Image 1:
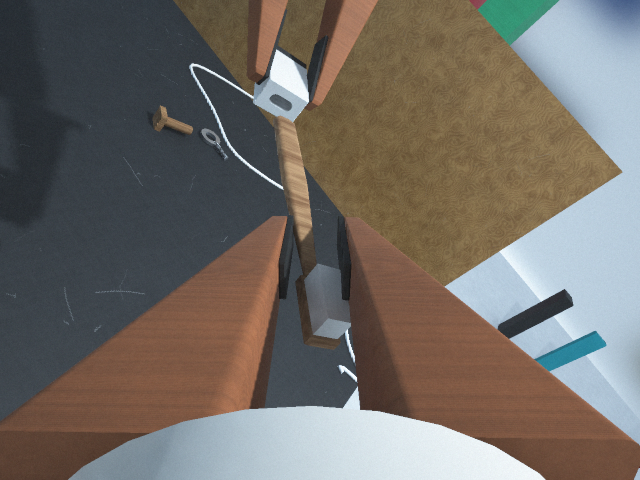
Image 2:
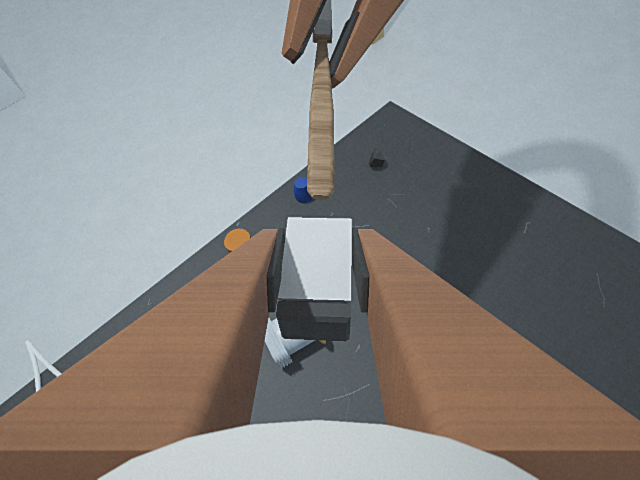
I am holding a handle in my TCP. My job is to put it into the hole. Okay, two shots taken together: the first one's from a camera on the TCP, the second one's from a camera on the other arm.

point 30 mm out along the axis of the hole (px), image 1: (280, 135)
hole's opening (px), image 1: (281, 102)
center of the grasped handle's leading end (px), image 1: (283, 119)
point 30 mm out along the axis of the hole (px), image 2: (323, 178)

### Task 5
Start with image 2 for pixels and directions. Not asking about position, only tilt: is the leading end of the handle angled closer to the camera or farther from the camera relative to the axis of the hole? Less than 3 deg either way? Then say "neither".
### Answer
farther
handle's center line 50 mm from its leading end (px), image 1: (293, 178)
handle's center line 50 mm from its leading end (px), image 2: (321, 114)
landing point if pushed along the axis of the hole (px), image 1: (283, 101)
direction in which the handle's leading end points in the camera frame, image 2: [-0.01, 0.86, -0.50]
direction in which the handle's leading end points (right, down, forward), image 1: [-0.15, -0.71, 0.69]
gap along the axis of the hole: 17 mm

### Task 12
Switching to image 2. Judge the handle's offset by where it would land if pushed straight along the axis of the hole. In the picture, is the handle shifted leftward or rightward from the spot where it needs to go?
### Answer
It's shifted leftward.
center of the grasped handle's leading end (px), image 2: (320, 197)
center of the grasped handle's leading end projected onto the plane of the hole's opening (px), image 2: (318, 229)
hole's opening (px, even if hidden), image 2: (320, 231)

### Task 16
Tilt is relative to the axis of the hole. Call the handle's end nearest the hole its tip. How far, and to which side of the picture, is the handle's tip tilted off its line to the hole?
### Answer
3° to the right

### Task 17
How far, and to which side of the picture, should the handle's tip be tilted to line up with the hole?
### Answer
3° to the left

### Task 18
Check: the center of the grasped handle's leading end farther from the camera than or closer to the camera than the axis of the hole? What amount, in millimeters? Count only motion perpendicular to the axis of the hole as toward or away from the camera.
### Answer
closer, 1 mm

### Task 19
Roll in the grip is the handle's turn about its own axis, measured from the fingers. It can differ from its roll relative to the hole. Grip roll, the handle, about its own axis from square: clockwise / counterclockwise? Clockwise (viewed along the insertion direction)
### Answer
clockwise
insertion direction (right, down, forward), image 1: [-0.05, -0.76, 0.65]

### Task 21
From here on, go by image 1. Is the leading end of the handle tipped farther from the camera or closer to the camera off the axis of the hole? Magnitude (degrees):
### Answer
farther, 4 deg

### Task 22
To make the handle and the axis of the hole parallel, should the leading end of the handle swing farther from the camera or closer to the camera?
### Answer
closer

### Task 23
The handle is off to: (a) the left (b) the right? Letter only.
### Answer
b

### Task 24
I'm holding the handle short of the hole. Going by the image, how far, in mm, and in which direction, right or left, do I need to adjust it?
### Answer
1 mm, left
